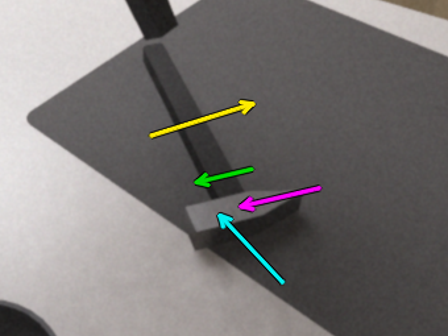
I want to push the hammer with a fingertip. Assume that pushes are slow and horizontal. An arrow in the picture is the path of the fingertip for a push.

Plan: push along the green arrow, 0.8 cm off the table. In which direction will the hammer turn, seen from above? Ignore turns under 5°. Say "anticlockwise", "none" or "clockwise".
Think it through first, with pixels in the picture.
The push goes from (251, 169) to (196, 182).
In the picture, it goes mostly left.
The center of mass is at (228, 202).
The push's line passes above the center of mass.
Pushing left, above the center of mass, turns it counterclockwise.
Answer: anticlockwise
